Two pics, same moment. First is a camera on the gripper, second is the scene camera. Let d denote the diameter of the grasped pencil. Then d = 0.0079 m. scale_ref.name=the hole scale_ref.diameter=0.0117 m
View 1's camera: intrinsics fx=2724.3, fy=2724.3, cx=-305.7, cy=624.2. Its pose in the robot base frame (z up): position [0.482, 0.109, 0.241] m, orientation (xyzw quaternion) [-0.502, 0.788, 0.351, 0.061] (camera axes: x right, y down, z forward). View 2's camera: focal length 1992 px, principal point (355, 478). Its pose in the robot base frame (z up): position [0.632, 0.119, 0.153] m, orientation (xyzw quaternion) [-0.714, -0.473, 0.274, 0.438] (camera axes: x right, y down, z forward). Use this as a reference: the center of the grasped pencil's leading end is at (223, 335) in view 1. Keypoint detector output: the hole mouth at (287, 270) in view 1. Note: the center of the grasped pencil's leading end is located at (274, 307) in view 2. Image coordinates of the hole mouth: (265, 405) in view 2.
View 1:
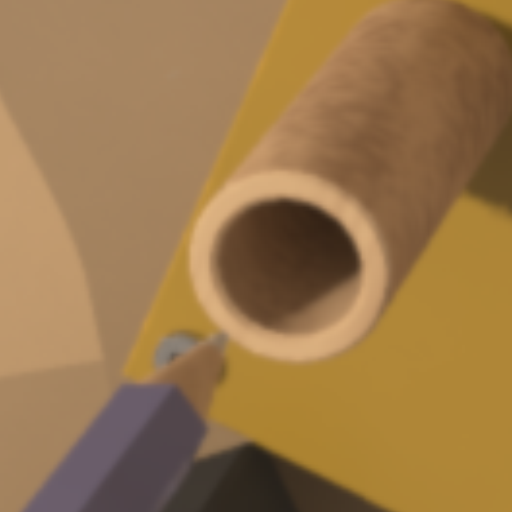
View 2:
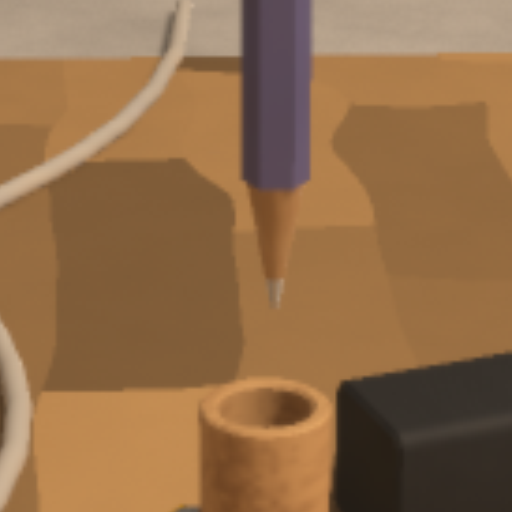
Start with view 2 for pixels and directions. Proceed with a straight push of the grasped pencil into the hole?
Yes. It's lined up and straight, so slide it straight in.
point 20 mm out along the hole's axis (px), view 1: (209, 378)
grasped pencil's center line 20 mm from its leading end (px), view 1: (136, 453)
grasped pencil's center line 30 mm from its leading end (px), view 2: (276, 59)
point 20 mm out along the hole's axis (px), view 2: (265, 251)
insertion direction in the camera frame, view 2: [-0.02, 0.88, 0.47]
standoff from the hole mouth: 13 mm
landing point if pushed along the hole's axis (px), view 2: (274, 405)
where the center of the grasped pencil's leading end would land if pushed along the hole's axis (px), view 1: (274, 267)
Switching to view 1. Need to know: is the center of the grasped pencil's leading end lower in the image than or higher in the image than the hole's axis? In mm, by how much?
0 mm
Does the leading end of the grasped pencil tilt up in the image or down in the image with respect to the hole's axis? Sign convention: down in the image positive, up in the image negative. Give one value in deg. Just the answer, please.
0
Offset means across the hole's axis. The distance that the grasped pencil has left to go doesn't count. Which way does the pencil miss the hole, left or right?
left
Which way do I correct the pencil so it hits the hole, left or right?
right
